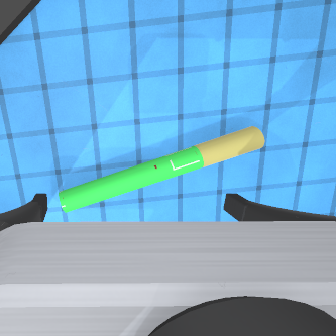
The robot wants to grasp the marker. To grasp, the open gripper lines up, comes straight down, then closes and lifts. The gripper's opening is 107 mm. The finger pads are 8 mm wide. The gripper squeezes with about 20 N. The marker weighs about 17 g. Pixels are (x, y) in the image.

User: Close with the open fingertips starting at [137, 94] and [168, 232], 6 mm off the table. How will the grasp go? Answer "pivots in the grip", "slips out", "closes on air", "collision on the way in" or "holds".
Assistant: holds
